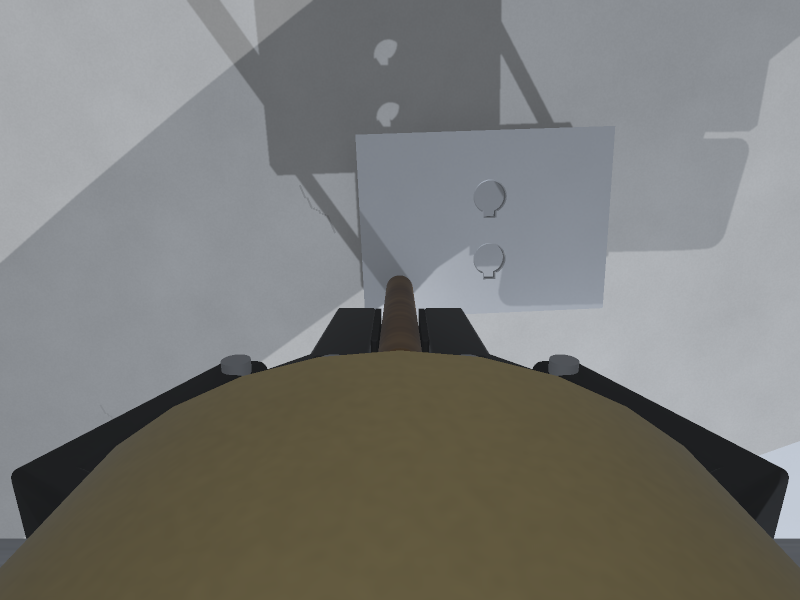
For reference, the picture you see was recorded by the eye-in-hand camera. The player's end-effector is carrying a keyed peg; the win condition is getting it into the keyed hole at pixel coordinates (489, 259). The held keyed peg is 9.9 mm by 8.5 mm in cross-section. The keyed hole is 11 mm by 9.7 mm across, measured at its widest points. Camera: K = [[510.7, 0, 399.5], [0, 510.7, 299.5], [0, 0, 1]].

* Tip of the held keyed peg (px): (399, 288)
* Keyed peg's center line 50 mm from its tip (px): (399, 331)
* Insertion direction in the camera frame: [-0.04, -0.25, 0.97]
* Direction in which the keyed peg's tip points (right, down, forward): [0.00, -0.22, 0.98]
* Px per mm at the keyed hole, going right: 3.1
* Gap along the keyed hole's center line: 0.4 mm
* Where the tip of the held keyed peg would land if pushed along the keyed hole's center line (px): (399, 288)
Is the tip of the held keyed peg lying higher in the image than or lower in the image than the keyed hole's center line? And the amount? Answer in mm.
Lower, 9.2 mm
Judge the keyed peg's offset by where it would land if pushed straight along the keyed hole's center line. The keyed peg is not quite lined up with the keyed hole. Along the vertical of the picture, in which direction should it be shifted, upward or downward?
Upward
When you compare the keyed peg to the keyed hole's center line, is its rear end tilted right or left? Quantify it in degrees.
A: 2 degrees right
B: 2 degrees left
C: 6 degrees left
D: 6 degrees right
B
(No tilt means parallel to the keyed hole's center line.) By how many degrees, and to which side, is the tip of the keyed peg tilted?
2° to the right
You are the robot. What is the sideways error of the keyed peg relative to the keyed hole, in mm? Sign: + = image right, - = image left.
-28.6 mm
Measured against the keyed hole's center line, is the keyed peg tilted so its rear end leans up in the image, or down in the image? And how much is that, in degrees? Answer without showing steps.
Up, 2 degrees
